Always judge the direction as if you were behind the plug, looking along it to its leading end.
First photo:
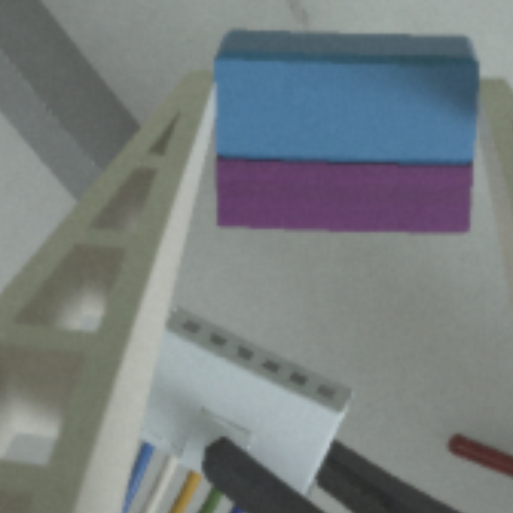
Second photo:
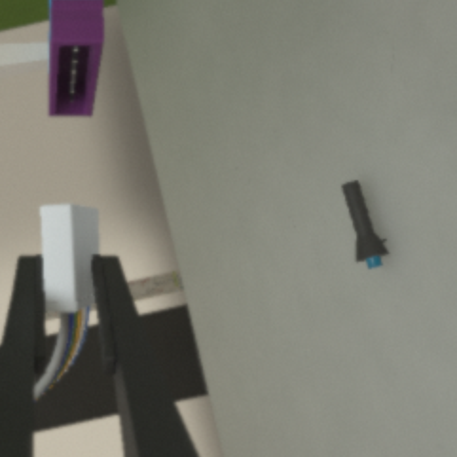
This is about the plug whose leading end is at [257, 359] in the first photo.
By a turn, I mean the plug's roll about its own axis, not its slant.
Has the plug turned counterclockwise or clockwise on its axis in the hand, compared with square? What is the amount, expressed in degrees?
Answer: Counterclockwise, 15.7 deg
